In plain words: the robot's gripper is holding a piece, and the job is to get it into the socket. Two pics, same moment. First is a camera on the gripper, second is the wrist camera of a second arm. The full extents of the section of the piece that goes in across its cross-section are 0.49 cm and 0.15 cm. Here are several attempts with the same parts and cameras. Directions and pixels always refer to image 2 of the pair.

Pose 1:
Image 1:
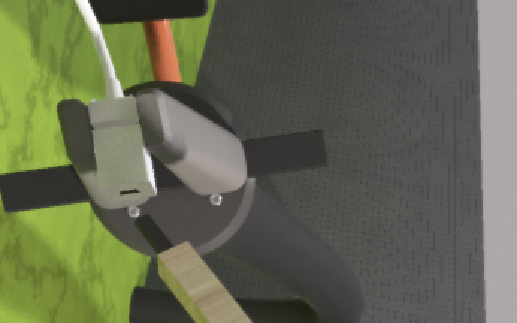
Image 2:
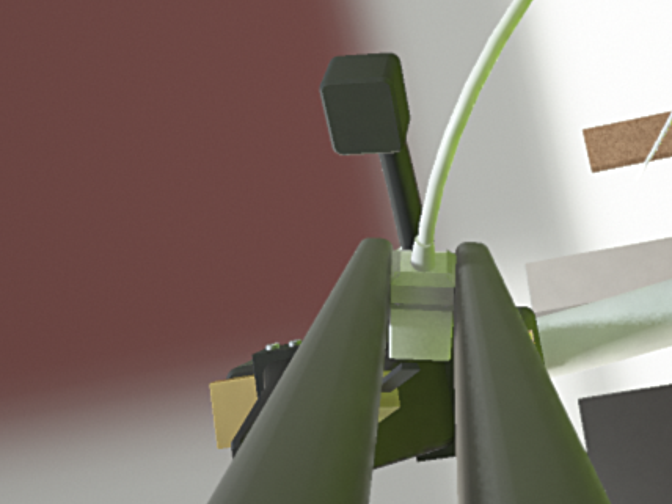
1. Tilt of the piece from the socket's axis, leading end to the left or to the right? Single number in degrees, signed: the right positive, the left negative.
27

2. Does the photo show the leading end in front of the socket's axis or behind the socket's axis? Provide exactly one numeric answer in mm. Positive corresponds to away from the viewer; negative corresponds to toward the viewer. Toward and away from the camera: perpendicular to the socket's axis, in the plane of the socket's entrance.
-1.2

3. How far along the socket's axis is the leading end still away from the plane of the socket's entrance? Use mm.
6.8 mm

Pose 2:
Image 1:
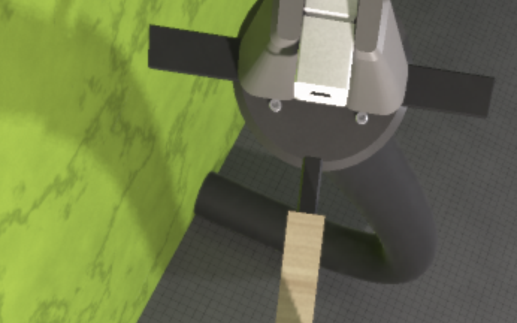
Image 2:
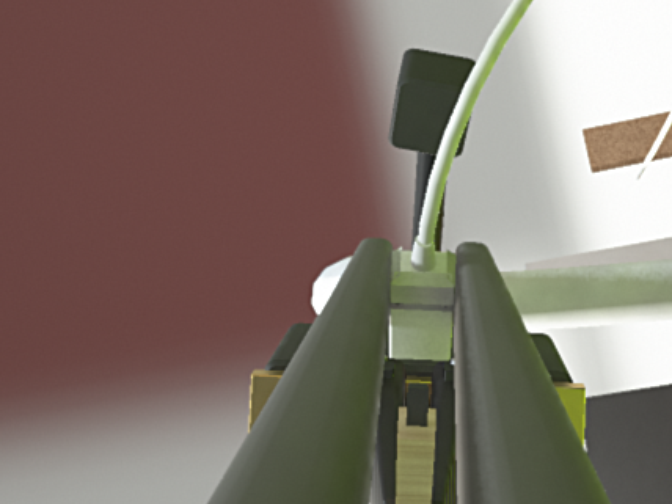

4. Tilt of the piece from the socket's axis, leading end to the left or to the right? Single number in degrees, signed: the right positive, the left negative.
0

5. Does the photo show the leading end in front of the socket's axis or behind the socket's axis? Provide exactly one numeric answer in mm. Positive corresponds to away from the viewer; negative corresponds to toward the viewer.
0.0

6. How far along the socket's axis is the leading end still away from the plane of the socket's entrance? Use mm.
15.1 mm

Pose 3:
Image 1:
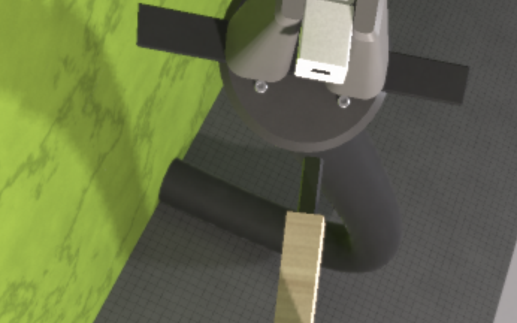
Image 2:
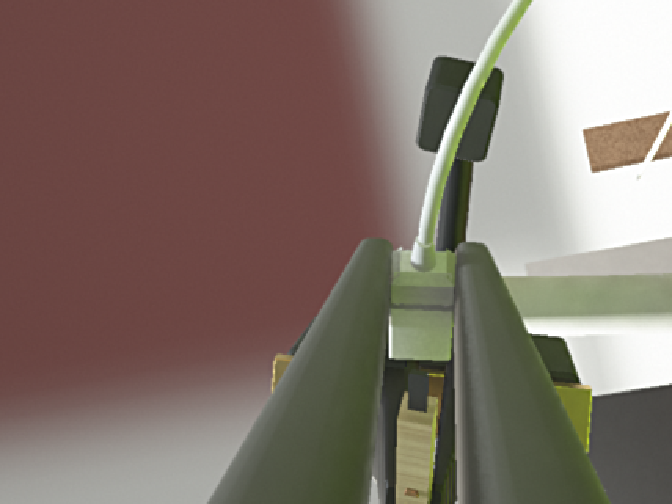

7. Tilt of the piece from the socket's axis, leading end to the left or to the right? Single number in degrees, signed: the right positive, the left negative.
0

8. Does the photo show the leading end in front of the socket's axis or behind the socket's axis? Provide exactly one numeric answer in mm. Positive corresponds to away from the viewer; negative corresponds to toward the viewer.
10.7

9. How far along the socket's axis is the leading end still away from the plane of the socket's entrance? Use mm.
25.6 mm

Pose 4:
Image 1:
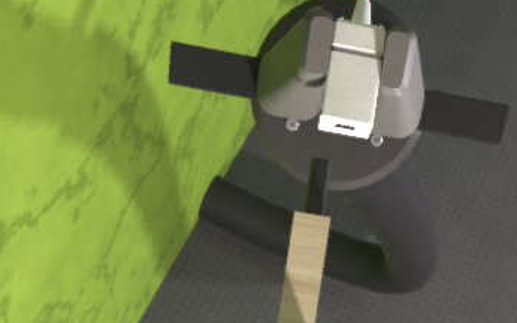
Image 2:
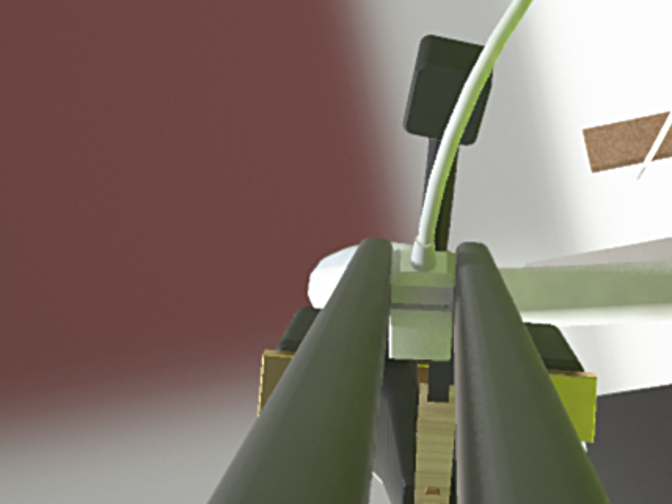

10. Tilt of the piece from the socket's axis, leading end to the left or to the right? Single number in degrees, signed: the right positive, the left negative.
0

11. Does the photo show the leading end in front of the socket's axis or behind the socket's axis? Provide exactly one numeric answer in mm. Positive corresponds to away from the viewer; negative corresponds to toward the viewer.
2.8

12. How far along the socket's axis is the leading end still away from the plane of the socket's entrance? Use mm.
9.7 mm
